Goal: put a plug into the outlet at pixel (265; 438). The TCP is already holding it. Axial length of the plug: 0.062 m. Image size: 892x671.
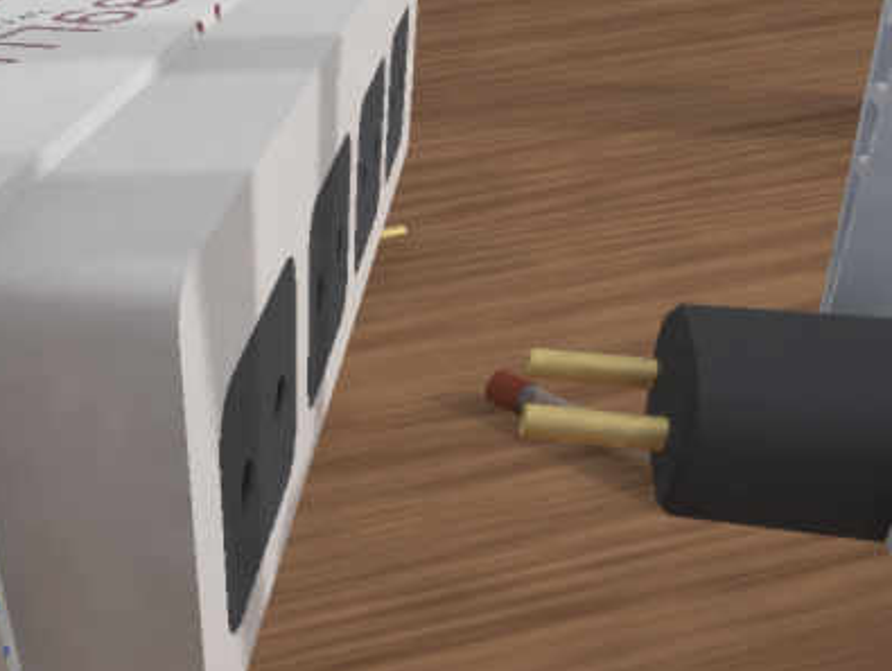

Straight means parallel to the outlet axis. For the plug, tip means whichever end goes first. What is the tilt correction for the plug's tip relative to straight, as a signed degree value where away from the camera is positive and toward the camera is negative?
-2°
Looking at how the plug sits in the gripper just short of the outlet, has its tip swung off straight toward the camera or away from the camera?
Its tip has swung 2° away from the camera.
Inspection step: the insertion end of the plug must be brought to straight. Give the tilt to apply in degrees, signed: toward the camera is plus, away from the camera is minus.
2°
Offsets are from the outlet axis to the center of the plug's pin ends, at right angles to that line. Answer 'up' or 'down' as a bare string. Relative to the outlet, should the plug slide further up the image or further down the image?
down
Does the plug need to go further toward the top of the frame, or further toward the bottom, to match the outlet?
Further toward the bottom
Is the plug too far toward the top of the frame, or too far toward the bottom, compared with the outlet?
Too far toward the top
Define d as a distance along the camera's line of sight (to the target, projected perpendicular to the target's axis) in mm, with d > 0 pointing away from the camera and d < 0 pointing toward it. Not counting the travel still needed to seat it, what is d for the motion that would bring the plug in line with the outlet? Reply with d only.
-30
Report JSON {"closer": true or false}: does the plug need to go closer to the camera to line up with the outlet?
{"closer": true}
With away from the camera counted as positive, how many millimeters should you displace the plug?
-30 mm
